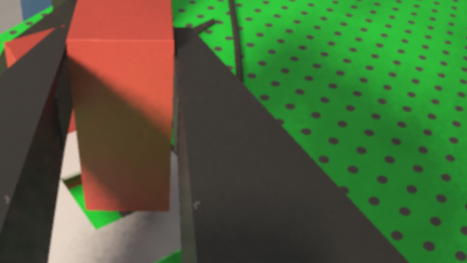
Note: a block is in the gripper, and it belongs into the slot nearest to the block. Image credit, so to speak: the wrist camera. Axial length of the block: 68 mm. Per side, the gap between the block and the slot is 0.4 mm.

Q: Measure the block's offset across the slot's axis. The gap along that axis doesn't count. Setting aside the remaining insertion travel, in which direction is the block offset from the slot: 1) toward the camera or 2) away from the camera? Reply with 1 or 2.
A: 1

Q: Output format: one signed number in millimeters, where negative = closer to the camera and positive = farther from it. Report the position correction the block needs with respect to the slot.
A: 4

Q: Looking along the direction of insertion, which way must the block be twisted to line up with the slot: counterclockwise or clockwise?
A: counterclockwise

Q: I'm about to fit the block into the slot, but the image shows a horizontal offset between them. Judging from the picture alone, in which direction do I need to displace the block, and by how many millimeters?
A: Left, 6 mm.

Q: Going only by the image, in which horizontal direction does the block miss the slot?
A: Rightward

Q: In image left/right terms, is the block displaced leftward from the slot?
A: No
